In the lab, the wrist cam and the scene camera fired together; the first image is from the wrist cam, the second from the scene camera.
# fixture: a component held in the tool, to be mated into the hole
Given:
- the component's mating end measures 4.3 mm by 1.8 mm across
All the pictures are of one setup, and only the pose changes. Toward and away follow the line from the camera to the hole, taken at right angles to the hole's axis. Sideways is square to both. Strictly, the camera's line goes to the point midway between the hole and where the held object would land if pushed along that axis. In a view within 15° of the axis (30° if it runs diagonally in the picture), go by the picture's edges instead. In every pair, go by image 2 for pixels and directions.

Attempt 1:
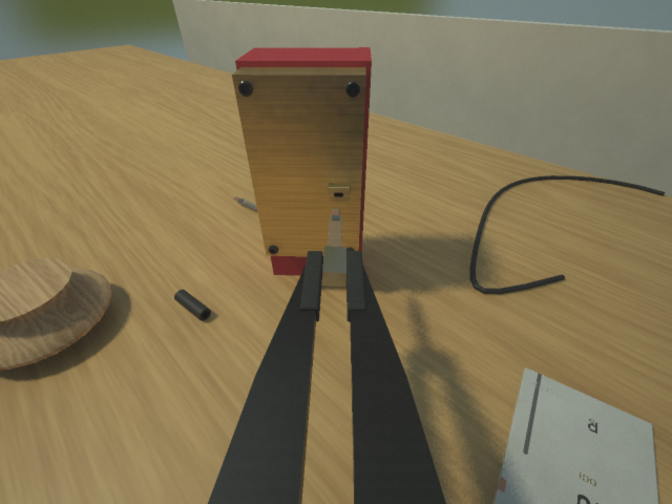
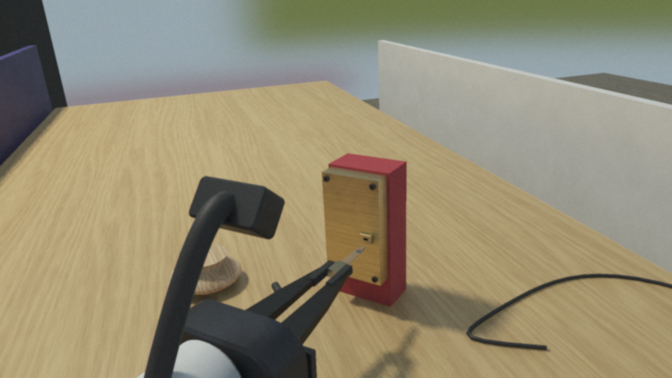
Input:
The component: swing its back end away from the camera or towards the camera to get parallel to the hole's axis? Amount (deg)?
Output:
Away, 3°
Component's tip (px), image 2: [362, 247]

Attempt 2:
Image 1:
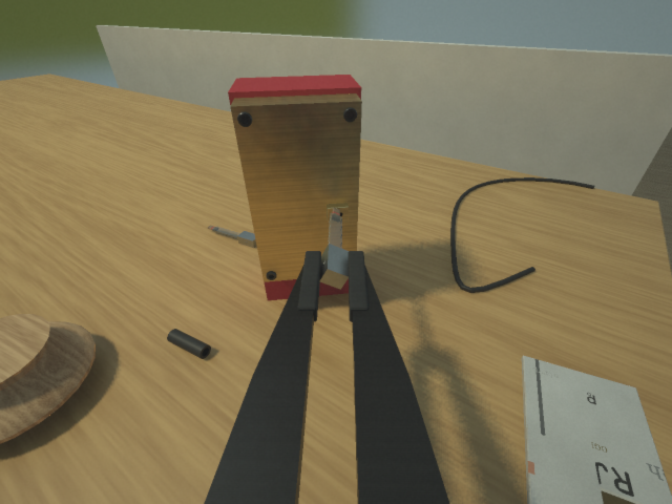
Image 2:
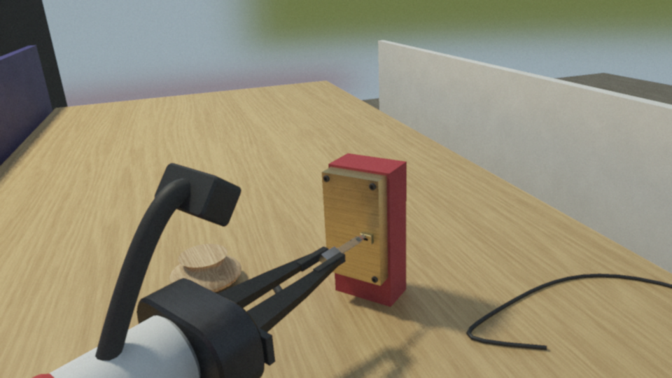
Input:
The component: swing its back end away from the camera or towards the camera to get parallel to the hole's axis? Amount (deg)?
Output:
Towards, 6°
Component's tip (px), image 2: [364, 235]
